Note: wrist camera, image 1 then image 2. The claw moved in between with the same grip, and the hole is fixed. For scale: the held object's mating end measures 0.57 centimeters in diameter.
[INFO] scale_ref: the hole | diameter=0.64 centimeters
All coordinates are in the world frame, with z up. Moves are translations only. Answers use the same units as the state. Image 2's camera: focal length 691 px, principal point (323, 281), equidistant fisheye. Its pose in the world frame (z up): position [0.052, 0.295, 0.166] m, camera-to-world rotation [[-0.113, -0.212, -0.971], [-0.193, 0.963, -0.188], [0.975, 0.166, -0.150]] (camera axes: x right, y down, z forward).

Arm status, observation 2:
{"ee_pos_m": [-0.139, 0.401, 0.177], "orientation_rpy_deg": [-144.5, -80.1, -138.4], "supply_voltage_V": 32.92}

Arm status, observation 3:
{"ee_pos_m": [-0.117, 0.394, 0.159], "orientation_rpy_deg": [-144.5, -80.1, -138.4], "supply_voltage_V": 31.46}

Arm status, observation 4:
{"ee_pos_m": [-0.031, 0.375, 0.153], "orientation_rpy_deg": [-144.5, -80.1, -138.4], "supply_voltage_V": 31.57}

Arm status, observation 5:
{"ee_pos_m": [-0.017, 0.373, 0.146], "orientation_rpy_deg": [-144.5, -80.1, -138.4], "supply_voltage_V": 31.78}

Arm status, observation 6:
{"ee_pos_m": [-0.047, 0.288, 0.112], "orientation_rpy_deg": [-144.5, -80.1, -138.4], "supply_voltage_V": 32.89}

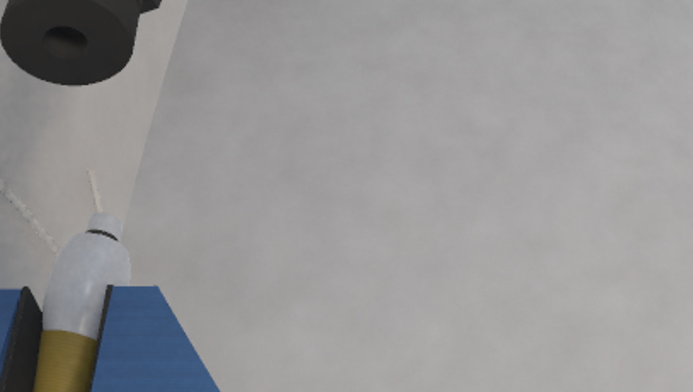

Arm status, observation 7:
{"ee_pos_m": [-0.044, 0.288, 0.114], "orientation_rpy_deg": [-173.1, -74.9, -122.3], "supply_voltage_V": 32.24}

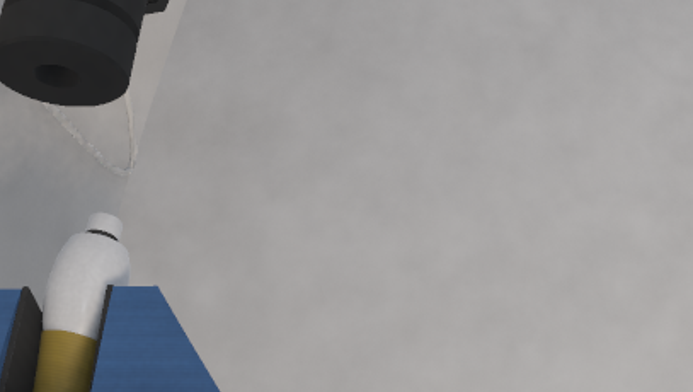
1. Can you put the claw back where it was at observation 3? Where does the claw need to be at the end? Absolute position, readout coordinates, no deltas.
[-0.117, 0.394, 0.159]
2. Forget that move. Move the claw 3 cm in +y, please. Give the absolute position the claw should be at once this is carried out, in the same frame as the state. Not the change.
[-0.044, 0.318, 0.114]
